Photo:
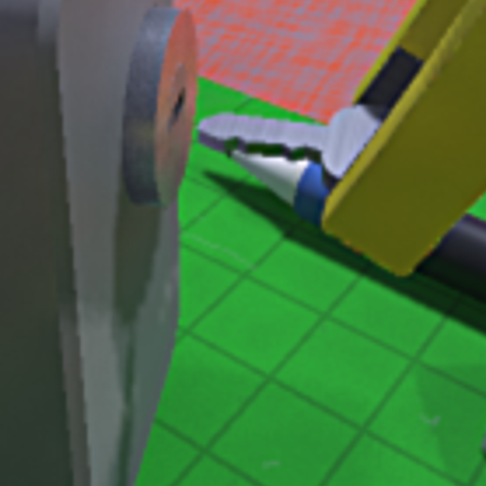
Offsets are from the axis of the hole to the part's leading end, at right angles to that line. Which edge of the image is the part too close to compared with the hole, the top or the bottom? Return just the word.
bottom
